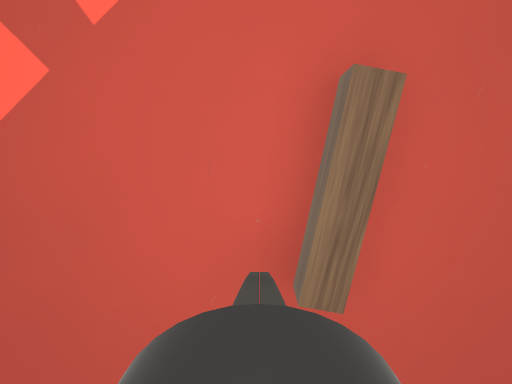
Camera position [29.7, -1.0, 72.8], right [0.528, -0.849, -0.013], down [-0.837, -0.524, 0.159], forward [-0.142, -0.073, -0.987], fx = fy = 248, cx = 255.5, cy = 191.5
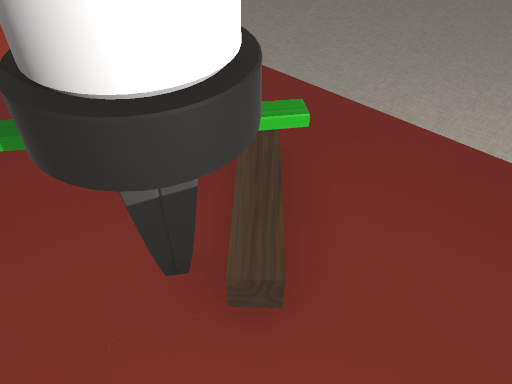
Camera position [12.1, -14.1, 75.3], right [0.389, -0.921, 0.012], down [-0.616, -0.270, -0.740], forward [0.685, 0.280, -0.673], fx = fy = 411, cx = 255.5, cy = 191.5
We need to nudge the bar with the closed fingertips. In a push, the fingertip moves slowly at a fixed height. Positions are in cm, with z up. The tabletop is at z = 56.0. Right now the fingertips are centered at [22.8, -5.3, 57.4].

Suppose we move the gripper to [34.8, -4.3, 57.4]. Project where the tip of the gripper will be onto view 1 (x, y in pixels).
[351, 107]

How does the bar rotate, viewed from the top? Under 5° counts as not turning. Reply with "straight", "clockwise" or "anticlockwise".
clockwise
